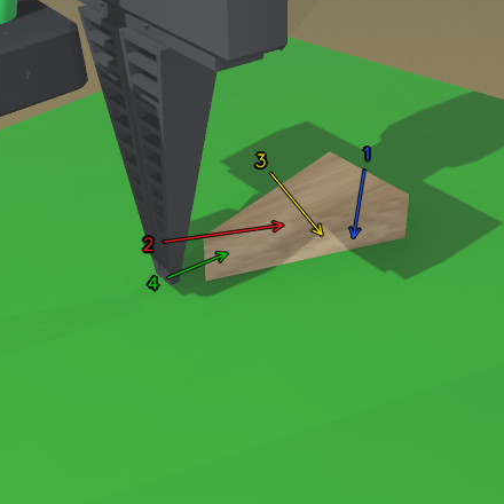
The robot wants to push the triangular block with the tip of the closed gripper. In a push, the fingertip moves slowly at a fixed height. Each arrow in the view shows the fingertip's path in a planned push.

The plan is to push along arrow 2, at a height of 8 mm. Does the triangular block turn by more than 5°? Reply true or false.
true
